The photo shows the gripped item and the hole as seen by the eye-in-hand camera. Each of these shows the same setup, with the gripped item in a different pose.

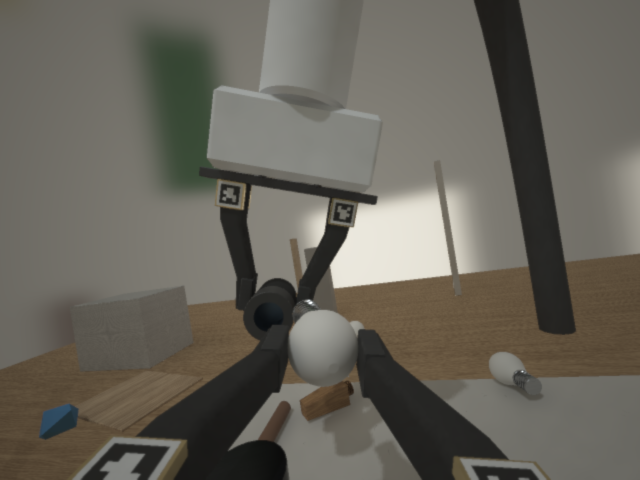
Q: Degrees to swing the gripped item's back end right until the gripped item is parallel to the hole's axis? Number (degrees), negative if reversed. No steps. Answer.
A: -13
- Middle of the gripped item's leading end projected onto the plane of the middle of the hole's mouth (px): [305, 311]
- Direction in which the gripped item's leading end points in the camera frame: [-0.26, -0.17, 0.95]

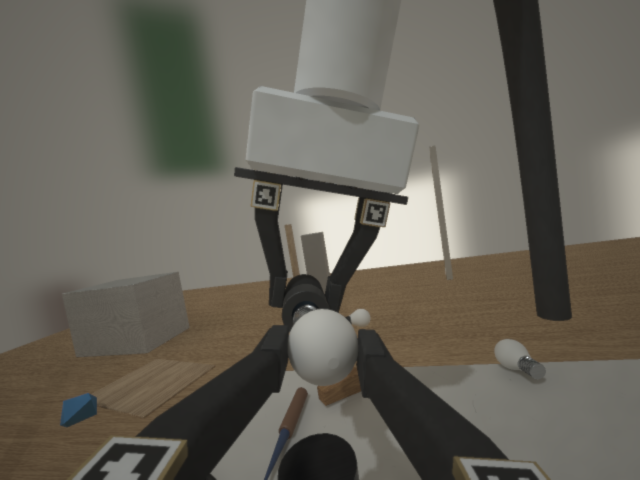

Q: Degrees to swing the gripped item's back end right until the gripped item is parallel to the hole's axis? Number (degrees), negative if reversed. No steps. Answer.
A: -10
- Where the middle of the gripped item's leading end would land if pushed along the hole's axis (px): [305, 314]
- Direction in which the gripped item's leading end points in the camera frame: [-0.26, -0.06, 0.96]

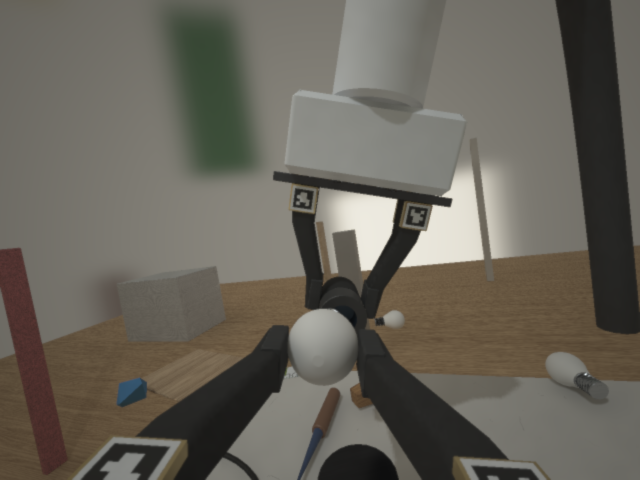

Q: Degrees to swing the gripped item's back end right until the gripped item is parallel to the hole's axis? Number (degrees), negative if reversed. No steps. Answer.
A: 5
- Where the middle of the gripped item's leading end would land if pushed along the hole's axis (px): [329, 318]
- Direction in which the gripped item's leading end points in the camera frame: [0.13, 0.01, 0.99]

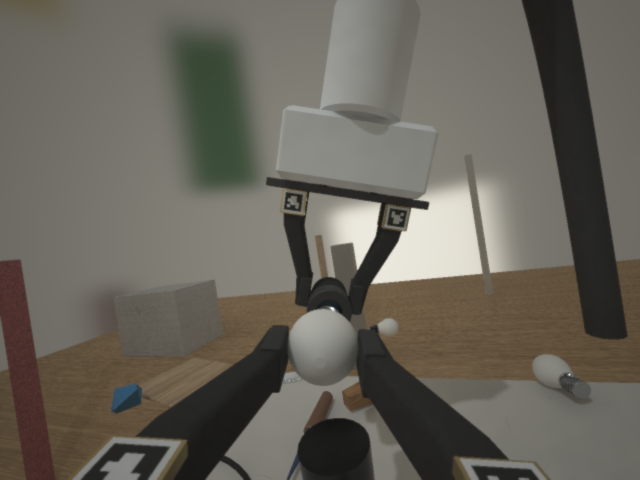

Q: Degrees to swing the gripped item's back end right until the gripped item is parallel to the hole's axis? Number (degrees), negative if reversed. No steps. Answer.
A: 3
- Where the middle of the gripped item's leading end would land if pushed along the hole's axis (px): [327, 311]
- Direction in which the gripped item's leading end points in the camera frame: [0.08, -0.03, 1.00]

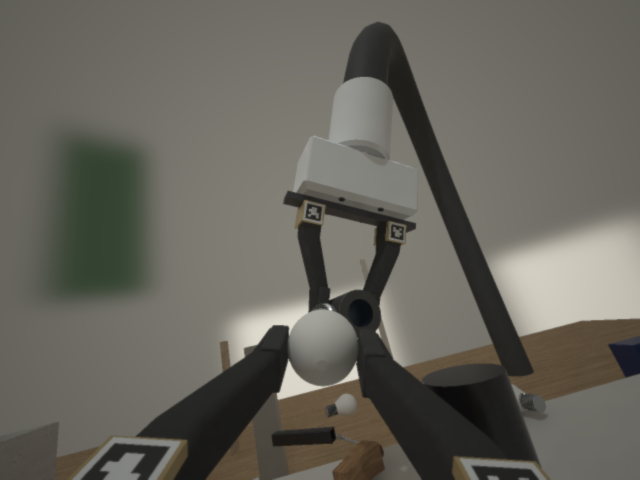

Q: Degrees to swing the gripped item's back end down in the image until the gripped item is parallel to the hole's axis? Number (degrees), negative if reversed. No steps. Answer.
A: -21
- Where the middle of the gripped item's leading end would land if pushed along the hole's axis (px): [321, 316]
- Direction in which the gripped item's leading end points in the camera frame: [0.03, -0.09, 1.00]

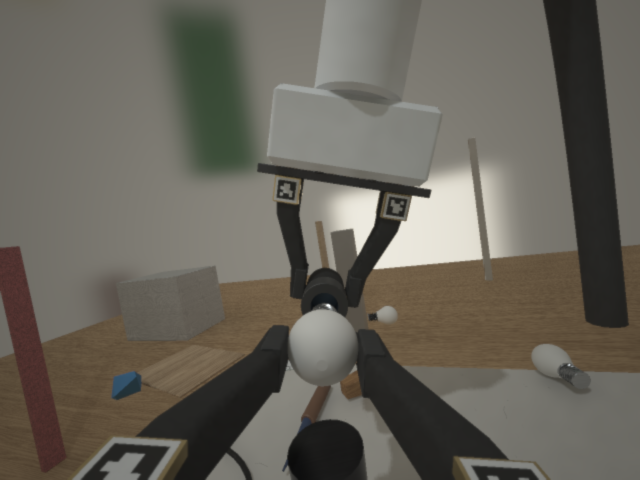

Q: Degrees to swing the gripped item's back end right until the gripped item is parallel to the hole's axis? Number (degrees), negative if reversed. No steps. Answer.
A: 0
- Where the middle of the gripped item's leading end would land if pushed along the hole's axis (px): [324, 310]
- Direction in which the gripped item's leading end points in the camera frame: [0.03, -0.08, 1.00]

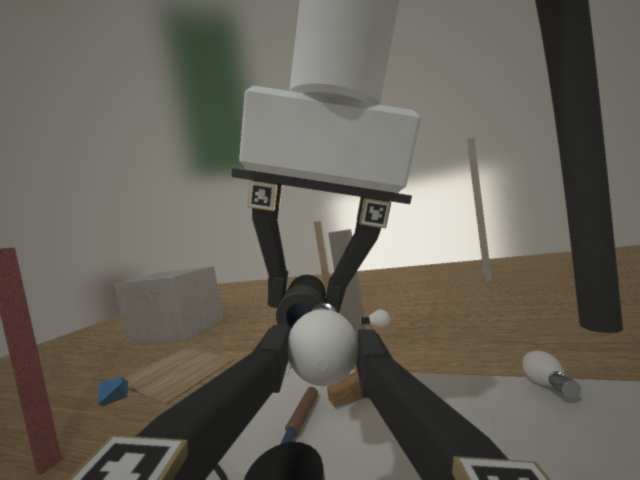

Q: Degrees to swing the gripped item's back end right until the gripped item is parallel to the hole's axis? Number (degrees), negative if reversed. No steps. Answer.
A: 0
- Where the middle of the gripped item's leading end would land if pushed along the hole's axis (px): [324, 314]
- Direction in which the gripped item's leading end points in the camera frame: [0.03, -0.09, 1.00]

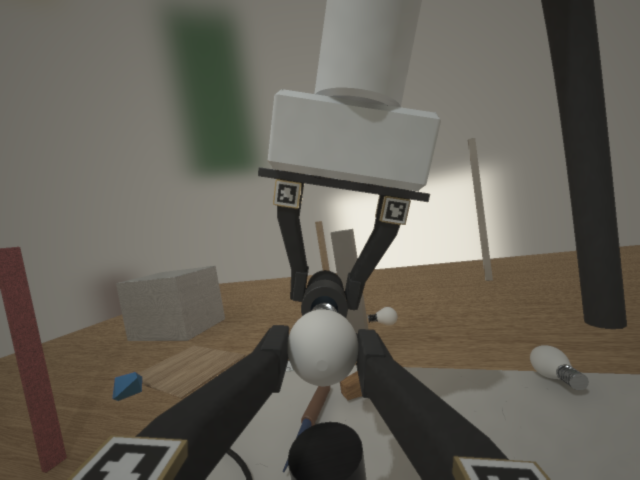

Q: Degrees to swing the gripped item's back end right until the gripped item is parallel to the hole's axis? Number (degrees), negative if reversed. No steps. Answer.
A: 0
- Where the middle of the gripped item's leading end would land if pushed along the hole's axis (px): [324, 309]
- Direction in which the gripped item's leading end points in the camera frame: [0.03, -0.09, 1.00]
